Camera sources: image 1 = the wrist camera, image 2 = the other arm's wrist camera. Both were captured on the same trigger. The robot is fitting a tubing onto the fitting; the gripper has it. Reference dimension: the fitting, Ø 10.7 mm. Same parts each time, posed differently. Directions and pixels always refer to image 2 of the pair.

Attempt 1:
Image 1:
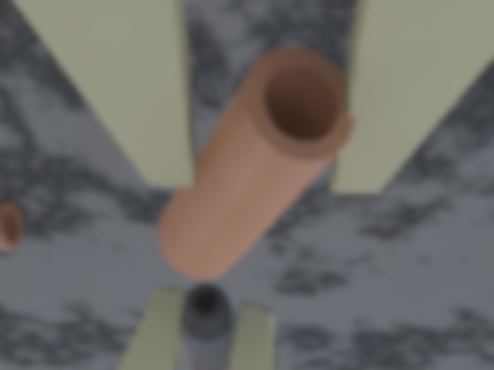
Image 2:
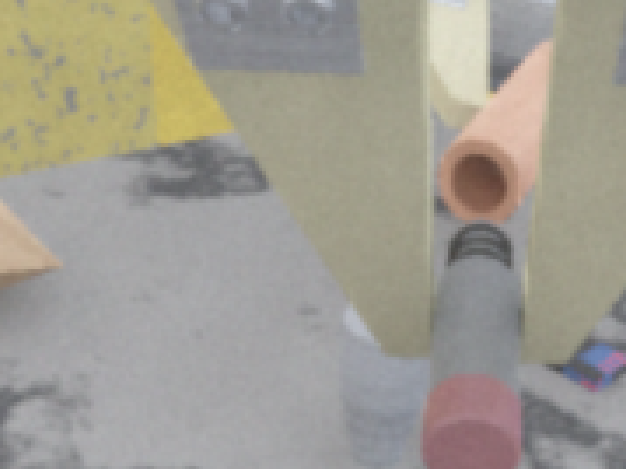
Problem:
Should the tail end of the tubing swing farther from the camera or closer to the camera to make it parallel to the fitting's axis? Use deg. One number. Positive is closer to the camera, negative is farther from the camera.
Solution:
4
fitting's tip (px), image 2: x=480, y=243

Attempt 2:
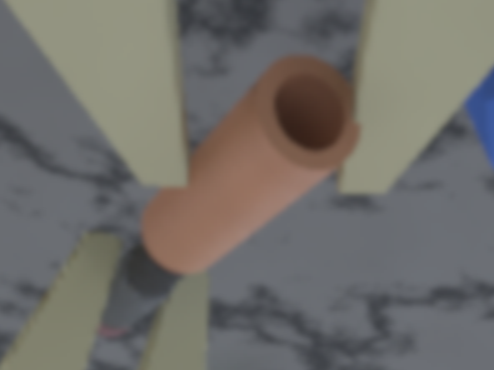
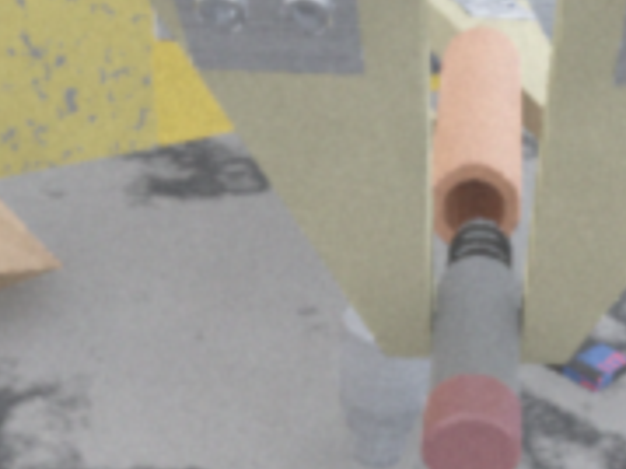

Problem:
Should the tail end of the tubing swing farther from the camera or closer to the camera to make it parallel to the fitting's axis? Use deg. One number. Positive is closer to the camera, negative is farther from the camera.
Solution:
0
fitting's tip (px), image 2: x=480, y=243

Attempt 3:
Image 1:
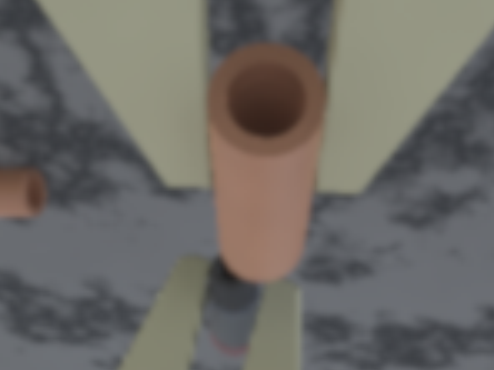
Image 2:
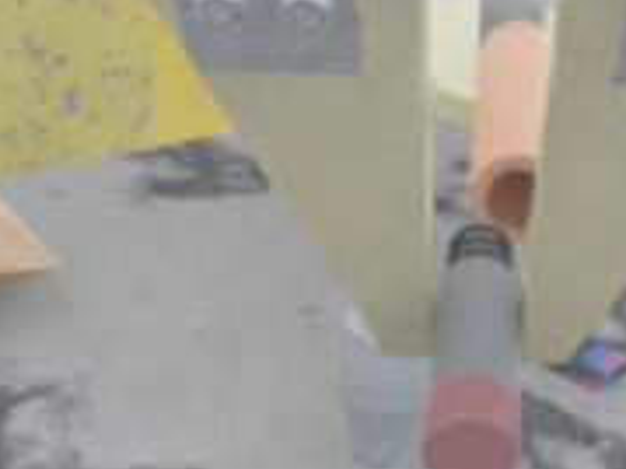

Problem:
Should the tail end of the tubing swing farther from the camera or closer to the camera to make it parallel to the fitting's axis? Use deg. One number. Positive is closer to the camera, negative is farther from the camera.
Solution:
0
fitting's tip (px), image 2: x=480, y=243

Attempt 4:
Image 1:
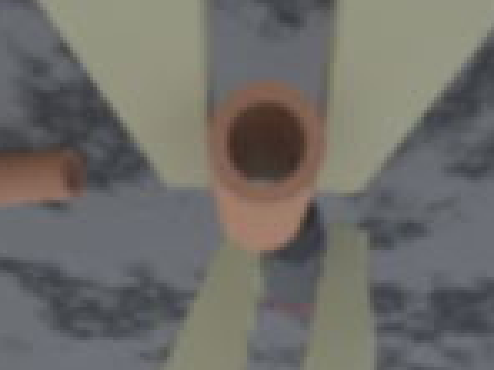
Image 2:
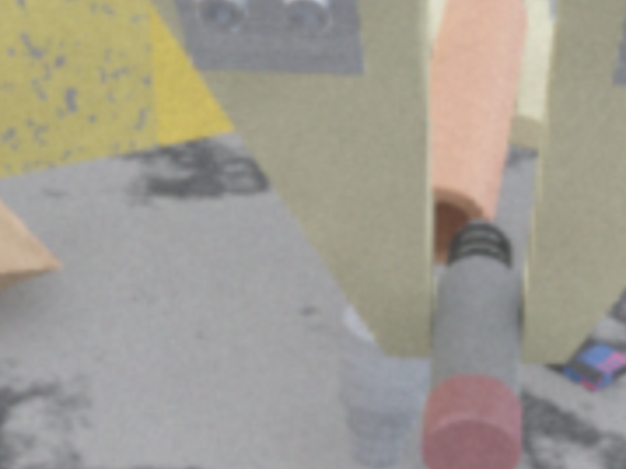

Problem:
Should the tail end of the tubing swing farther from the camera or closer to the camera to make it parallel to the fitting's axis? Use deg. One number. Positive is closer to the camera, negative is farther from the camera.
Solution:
-12
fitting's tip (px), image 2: x=480, y=243

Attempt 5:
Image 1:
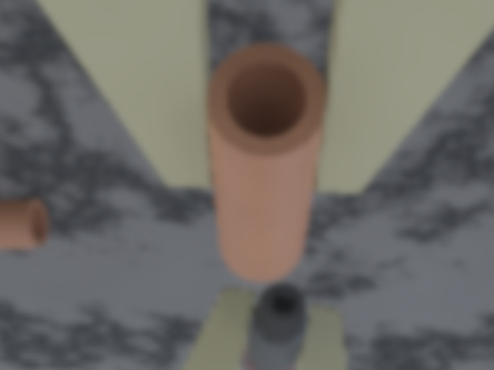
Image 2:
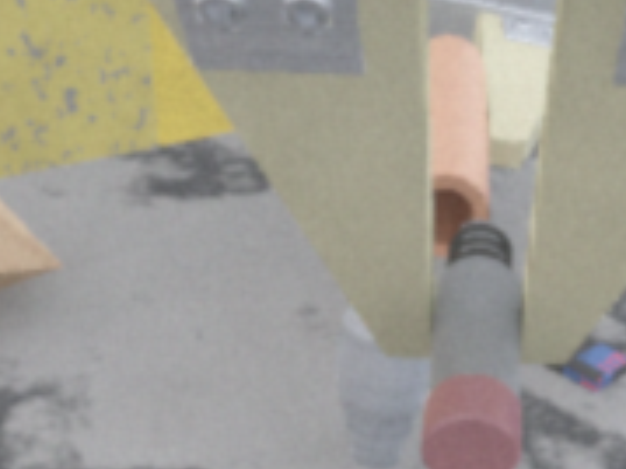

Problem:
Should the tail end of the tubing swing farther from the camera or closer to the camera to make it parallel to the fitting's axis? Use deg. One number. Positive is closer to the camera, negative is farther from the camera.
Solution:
-1
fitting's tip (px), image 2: x=480, y=243

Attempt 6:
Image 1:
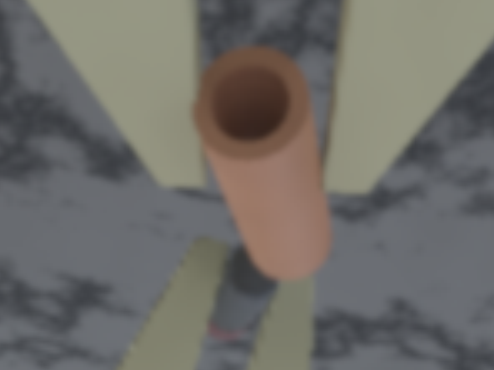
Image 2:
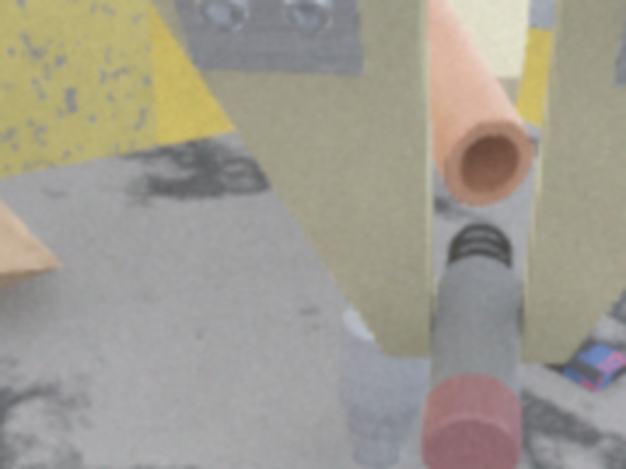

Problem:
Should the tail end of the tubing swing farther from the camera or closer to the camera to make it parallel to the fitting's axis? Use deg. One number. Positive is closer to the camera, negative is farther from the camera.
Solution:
-5
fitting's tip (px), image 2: x=480, y=243
